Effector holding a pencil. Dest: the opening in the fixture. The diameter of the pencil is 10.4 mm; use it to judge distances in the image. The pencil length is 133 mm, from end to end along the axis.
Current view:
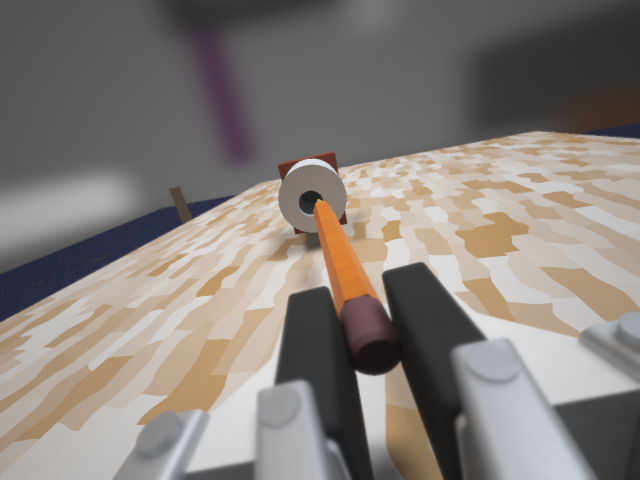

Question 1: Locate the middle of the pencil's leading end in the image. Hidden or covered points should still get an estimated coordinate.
[318, 200]
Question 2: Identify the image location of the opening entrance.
[311, 203]
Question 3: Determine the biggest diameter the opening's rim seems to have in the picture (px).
25 px
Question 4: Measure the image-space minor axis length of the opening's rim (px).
24 px
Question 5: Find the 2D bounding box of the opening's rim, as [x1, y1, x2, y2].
[298, 190, 323, 215]
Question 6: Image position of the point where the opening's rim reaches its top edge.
[310, 190]
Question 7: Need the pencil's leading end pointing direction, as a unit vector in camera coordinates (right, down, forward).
[-0.07, -0.36, 0.93]
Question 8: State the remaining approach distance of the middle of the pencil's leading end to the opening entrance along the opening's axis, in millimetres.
Can't tell exactly when looking along the axis: roughly 0 to 17 mm. A look from the side would help.
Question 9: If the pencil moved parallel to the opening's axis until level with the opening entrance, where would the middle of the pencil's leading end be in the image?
[318, 196]
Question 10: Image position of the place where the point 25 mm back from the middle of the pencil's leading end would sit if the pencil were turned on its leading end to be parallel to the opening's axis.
[319, 210]
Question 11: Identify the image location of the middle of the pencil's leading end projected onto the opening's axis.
[311, 206]
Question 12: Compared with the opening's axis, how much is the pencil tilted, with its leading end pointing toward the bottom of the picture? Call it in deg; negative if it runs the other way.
1
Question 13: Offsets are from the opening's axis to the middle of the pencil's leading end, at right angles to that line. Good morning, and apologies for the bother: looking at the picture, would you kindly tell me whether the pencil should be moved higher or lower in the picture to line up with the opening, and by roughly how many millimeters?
Lower, by 4.5 mm
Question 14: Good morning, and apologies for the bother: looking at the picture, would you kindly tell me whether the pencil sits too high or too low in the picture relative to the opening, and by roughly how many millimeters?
Too high, by 4.5 mm
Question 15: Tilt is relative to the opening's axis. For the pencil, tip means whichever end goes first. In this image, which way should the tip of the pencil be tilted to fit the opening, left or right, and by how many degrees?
Right, 3 degrees
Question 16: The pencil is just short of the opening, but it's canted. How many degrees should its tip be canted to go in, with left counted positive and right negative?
-3°
